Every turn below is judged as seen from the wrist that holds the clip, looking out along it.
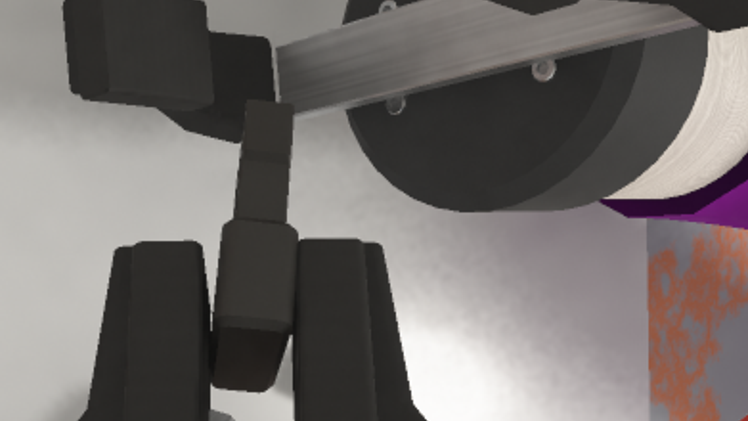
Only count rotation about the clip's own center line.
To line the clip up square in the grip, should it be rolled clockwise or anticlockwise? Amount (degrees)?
Anticlockwise, 5°
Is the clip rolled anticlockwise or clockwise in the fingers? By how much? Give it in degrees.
Clockwise, 5°
